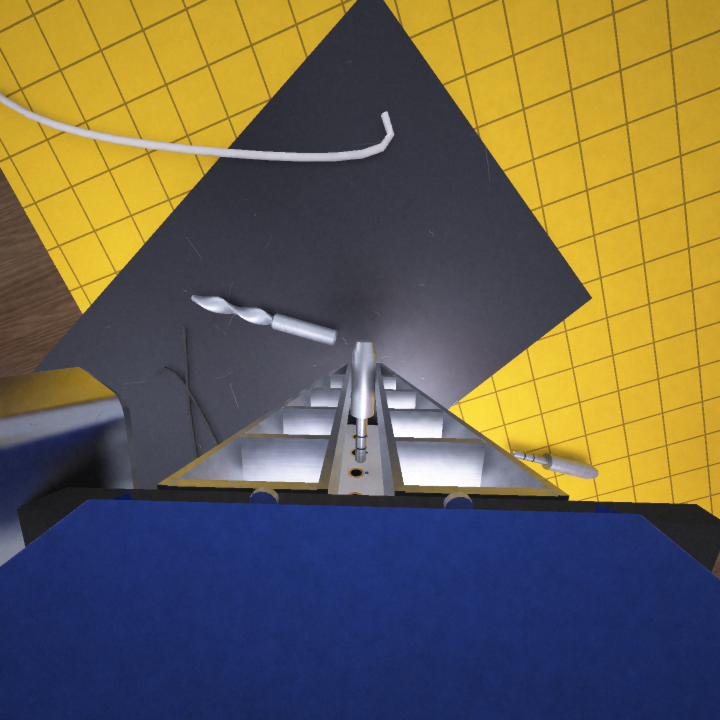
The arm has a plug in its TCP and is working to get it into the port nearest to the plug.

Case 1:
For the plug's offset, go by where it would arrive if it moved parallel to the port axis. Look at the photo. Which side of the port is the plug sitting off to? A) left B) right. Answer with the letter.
B
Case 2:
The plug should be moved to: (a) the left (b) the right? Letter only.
a
